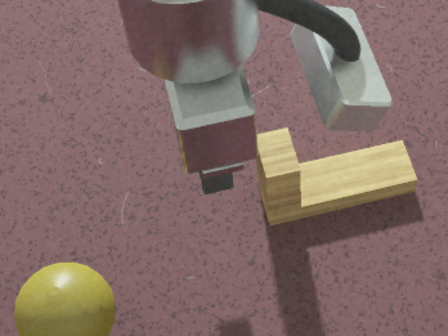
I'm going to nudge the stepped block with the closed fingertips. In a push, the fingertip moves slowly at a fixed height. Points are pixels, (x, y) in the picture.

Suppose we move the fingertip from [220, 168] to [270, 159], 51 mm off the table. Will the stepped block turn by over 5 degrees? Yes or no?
No

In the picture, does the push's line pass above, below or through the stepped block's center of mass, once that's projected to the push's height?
Through it

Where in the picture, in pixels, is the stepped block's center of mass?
[314, 178]

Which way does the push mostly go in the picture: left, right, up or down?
right
